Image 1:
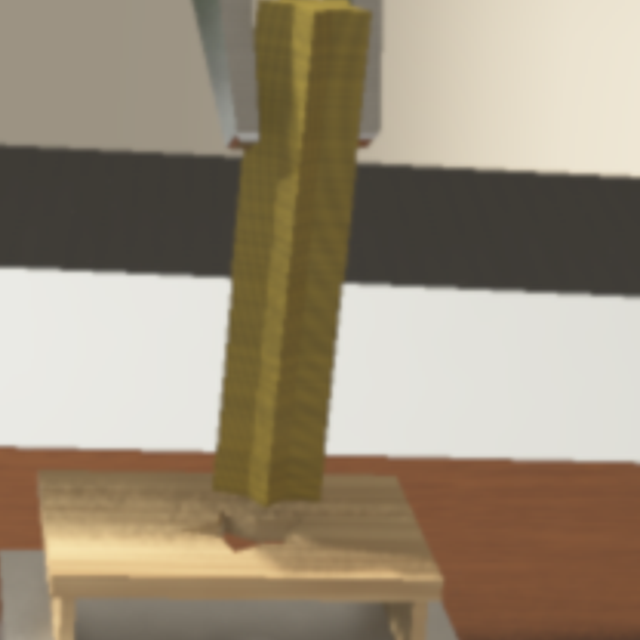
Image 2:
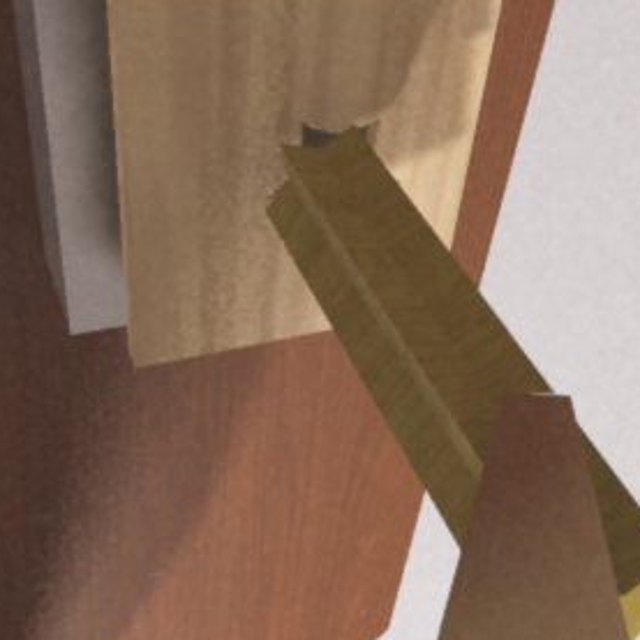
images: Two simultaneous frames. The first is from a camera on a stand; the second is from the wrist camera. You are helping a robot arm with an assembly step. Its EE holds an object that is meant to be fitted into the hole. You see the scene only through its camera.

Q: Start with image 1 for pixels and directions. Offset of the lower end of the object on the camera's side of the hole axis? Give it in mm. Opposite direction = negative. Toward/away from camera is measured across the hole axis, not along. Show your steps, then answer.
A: Image 1: tip at [266, 491], hole at [250, 530]
Image 2: tip at [322, 178], hole at [339, 170]
Let g be the gap along the axis, d the offset away from image 1's camera, and s the offset to the right in image 1
s ≈ 3.0 mm
In image 1 it looks 8.3 mm out along the axis: 0.95 g + 0.32 d = 8.3
In image 2 it looks -3.2 mm across the axis (right is positive): -0.79 d + 0.62 s = -3.2
Solving: g = 6.6 mm, d = 6.4 mm
Answer: -6.4
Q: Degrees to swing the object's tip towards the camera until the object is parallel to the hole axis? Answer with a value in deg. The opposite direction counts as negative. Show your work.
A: If it were straight, the object would be seen about 72° from end-on
It's seen about 73° from end-on
Its rear end leans 73 - 72 = 1° away from the camera, so its tip points towards the camera
Answer: -1
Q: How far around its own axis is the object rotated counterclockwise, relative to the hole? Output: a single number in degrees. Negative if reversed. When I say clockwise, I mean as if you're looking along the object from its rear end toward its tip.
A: 10
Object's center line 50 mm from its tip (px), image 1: [290, 252]
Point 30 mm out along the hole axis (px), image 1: [257, 389]
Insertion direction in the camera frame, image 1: [-0.06, 0.93, 0.37]
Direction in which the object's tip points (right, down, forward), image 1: [-0.11, 0.93, 0.35]
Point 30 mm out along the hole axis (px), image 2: [403, 270]
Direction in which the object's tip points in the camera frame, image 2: [-0.50, -0.61, 0.61]
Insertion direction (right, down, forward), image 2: [-0.50, -0.65, 0.58]
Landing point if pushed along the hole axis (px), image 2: [310, 157]
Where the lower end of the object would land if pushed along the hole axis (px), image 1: [265, 521]
